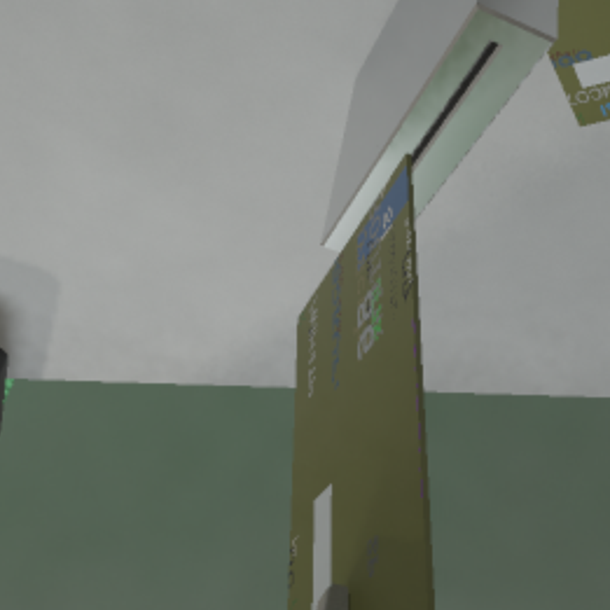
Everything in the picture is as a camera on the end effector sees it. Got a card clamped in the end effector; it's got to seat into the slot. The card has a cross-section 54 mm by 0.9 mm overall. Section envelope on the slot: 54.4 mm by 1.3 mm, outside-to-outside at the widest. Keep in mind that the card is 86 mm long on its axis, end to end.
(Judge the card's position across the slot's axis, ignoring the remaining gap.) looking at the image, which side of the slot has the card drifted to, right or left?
left

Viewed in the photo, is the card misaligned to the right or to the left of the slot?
Left

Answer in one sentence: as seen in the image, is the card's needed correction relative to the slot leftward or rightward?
Its needed correction is rightward.

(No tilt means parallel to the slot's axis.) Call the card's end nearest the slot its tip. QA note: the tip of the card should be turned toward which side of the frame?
Right

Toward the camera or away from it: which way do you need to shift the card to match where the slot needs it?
Toward

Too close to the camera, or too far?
Too far.
